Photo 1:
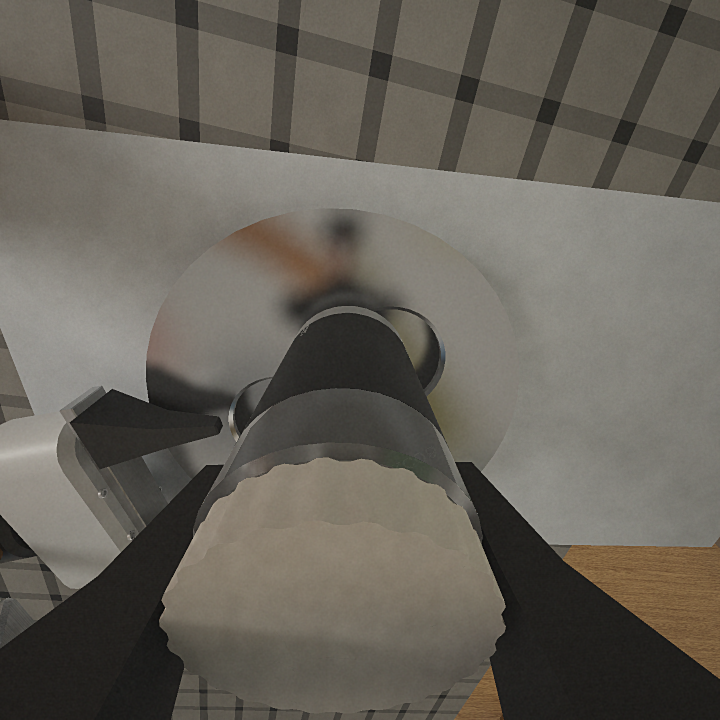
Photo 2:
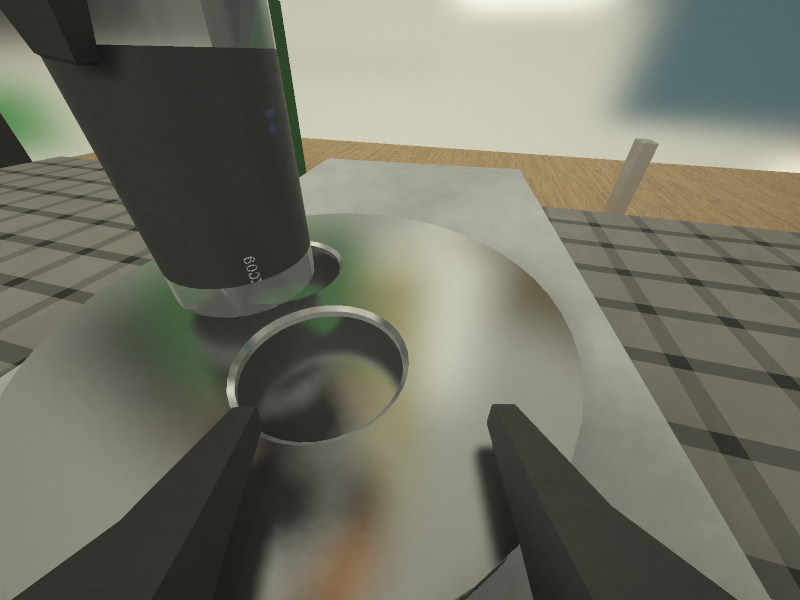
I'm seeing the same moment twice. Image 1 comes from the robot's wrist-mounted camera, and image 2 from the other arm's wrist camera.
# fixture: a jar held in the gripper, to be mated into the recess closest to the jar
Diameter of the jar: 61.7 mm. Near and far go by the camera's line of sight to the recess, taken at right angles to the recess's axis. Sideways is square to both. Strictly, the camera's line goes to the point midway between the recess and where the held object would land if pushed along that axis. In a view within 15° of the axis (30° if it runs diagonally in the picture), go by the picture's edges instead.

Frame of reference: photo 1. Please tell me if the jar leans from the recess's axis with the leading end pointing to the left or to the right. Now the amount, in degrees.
1.9 degrees right

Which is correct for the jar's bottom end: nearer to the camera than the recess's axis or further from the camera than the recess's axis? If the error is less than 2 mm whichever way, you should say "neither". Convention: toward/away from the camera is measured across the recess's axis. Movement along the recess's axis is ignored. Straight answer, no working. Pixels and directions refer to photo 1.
Nearer

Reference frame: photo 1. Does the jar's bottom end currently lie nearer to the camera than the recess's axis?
Yes
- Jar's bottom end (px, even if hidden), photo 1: (348, 360)
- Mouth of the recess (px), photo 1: (388, 363)
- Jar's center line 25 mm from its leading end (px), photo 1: (347, 382)
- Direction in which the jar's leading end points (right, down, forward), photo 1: [-0.01, -0.40, 0.92]
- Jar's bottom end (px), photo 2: (250, 277)
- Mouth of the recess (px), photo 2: (282, 267)
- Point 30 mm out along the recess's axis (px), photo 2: (270, 215)
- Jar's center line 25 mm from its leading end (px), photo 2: (233, 229)
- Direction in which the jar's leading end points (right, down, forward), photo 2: [-0.02, 0.78, 0.63]
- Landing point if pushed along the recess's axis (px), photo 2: (254, 290)
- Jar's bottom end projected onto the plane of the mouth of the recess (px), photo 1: (348, 355)
